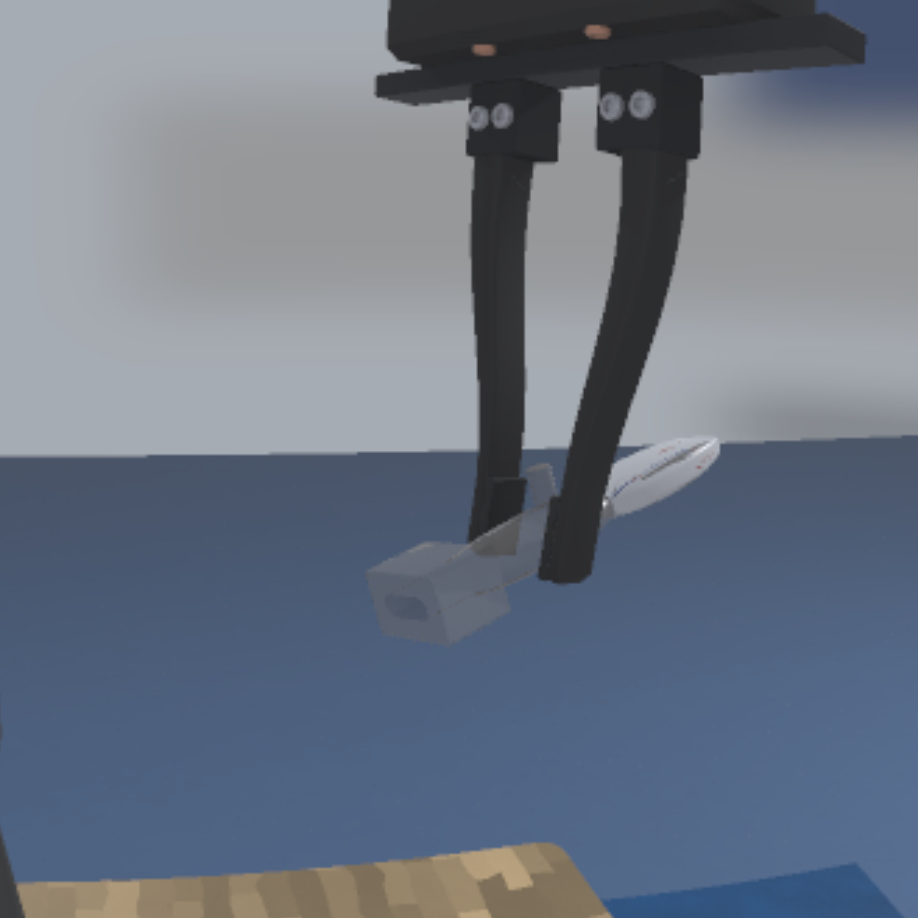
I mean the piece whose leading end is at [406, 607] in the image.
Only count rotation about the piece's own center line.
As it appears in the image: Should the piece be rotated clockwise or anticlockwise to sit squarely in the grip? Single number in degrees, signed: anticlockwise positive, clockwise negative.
-13
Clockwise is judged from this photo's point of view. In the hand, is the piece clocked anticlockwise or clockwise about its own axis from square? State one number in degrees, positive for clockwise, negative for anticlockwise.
-13
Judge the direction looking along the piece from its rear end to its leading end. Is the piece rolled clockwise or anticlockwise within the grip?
Clockwise
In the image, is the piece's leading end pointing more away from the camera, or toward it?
Toward
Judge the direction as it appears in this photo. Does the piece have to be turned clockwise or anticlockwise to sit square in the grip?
Clockwise
